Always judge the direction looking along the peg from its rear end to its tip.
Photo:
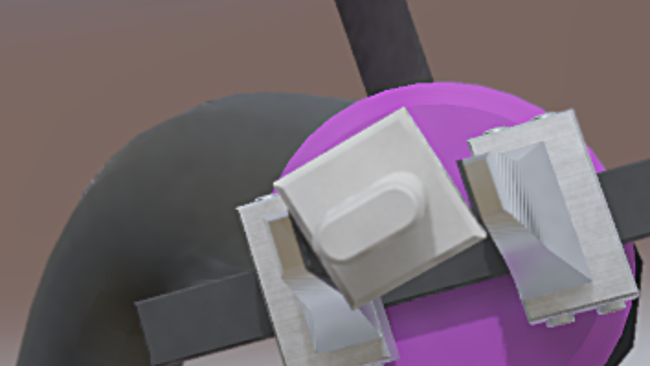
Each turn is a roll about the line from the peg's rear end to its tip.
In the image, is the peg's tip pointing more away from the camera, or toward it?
Toward
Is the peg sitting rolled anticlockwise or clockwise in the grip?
Clockwise
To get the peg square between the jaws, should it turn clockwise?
No
